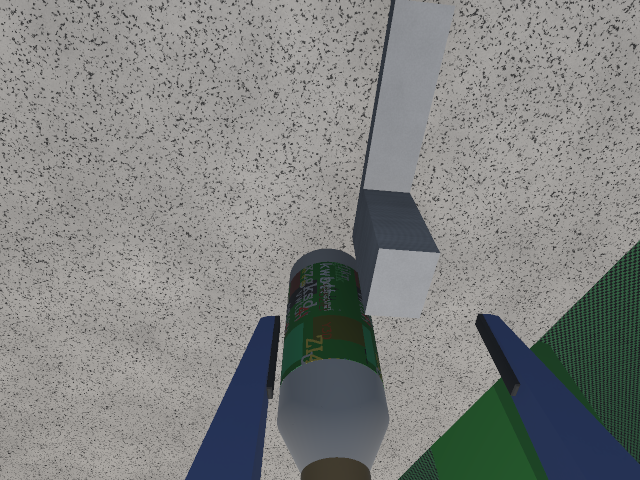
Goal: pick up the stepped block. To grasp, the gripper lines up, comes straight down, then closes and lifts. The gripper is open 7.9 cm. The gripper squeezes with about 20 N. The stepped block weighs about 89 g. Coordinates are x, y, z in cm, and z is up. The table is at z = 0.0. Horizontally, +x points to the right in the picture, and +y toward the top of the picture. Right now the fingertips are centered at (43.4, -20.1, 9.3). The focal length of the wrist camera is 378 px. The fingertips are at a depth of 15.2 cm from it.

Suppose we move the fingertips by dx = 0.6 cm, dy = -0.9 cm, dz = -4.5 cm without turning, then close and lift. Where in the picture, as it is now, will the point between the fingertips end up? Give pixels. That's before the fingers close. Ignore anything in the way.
(376, 270)

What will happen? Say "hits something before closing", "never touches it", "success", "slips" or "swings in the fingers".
success
